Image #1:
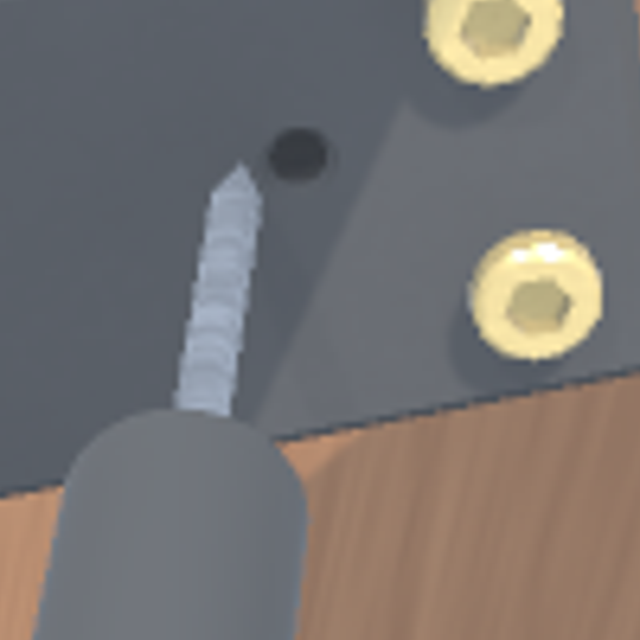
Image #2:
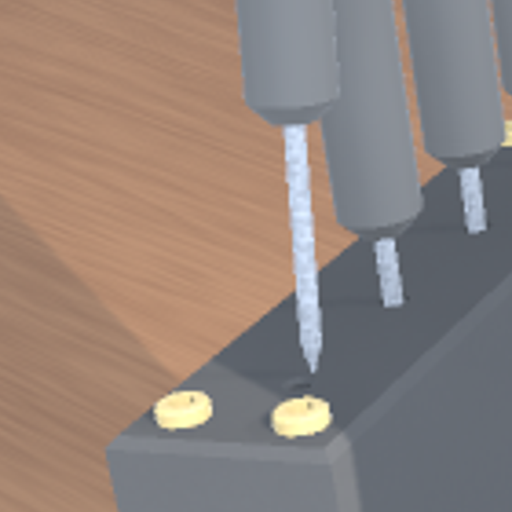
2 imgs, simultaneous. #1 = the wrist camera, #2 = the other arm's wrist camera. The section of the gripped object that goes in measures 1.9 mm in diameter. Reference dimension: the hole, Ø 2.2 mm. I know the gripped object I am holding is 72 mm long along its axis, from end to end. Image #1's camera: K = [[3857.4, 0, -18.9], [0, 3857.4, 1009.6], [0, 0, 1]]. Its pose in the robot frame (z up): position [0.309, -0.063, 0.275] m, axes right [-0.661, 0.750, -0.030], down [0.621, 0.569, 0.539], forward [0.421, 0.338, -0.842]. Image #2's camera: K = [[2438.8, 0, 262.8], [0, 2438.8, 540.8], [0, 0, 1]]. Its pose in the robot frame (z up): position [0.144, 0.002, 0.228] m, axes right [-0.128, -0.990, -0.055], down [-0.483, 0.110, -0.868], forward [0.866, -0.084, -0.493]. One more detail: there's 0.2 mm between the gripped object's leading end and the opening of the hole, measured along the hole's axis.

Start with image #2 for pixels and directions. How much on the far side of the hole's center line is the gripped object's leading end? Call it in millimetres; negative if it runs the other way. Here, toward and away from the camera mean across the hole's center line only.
1.7

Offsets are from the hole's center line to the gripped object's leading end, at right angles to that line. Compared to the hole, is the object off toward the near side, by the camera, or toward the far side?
Toward the far side, 1.7 mm.

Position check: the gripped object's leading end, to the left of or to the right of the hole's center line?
right

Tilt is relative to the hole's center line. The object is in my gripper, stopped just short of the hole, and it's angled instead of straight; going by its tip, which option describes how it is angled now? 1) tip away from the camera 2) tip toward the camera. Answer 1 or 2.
2

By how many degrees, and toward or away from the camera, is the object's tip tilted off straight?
5 degrees, toward the camera.
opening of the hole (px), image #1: (299, 163)
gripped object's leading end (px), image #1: (241, 167)
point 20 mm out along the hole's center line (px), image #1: (335, 434)
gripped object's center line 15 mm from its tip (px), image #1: (209, 362)
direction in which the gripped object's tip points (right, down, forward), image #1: [0.13, -0.64, 0.76]
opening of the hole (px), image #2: (298, 383)
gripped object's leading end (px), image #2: (313, 372)
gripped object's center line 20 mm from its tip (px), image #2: (296, 157)
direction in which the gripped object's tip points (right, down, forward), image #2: [0.08, 0.93, 0.35]
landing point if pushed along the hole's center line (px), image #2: (313, 374)
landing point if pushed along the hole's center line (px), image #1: (241, 164)
